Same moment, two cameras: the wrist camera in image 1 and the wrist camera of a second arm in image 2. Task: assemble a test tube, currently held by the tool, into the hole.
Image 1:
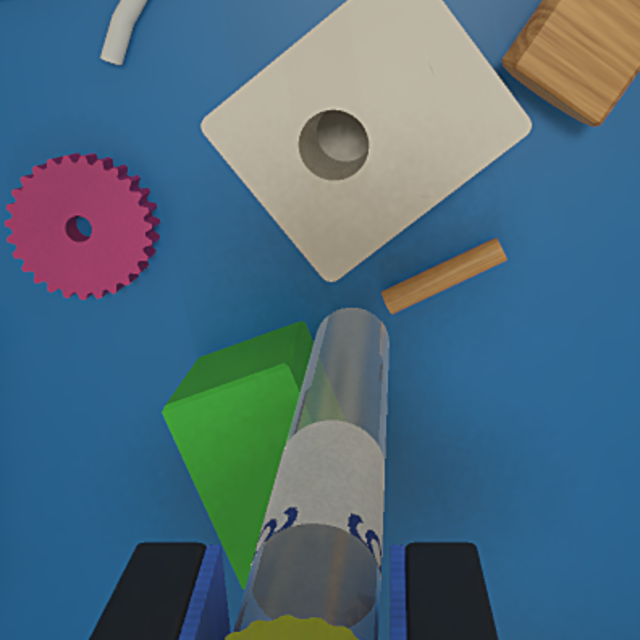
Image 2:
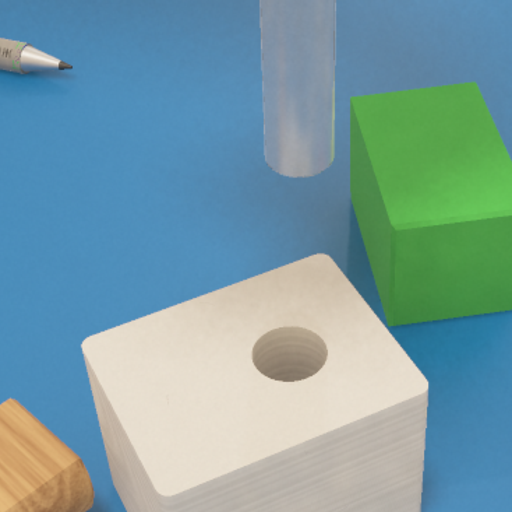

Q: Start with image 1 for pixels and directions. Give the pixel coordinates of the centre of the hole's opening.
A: x=333, y=145
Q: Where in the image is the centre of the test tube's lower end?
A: x=352, y=340
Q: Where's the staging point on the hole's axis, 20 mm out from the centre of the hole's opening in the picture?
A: x=326, y=153
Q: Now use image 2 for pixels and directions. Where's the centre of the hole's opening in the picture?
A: x=289, y=353
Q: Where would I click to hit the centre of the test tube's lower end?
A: x=299, y=159
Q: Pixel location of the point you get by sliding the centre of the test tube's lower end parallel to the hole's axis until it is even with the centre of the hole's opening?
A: x=302, y=231
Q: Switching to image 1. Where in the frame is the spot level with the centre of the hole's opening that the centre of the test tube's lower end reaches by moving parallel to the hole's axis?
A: x=357, y=309
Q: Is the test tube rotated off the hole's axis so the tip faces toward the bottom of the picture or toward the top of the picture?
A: up
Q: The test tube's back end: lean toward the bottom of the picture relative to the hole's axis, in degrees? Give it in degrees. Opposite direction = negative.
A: 3.5
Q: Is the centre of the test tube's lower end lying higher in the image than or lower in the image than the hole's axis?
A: lower
